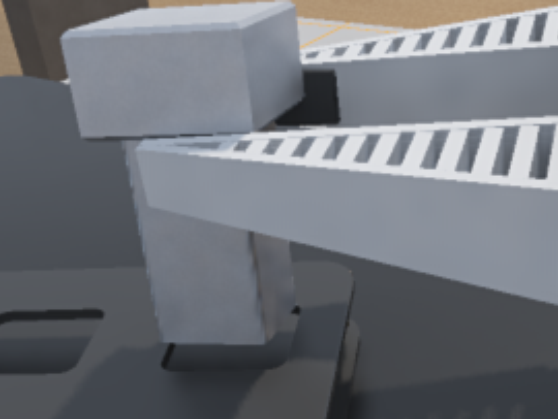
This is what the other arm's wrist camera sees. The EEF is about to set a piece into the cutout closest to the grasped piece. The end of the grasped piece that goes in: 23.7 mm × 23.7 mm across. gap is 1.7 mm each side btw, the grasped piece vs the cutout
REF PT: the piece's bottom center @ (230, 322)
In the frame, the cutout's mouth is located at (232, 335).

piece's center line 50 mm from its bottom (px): (192, 72)
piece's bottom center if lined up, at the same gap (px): (230, 322)
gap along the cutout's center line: 3 mm
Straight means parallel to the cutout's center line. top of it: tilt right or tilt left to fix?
left
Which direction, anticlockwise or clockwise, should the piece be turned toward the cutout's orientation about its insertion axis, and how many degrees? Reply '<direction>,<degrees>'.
anticlockwise,7
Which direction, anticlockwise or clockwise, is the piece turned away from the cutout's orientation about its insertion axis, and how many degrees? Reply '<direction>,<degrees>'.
clockwise,7
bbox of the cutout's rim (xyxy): [156, 302, 302, 371]
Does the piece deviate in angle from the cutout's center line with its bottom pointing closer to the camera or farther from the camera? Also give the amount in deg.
closer, 9 degrees
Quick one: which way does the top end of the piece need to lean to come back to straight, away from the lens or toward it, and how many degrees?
Toward the lens, 9°
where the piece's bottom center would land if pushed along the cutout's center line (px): (232, 335)
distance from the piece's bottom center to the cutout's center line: 0 mm
